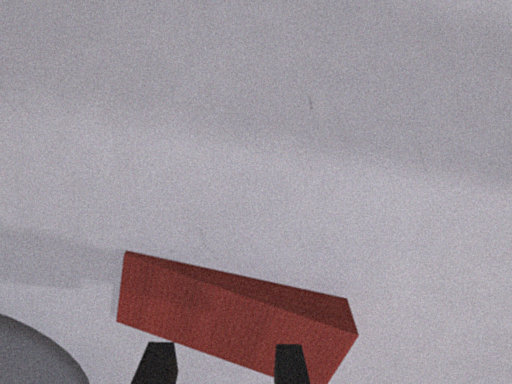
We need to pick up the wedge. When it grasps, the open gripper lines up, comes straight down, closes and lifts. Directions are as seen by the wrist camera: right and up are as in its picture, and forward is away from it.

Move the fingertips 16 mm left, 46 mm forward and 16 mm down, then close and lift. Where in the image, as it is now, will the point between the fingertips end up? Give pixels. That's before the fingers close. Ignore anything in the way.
(203, 344)

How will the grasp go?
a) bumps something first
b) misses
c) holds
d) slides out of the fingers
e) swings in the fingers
a
